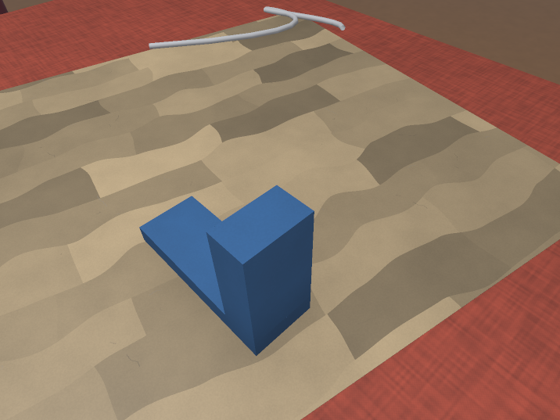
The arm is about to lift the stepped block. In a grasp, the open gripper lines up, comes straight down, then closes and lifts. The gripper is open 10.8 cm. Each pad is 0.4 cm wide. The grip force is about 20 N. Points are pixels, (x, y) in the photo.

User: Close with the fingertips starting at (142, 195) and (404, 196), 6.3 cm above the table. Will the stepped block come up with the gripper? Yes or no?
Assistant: No
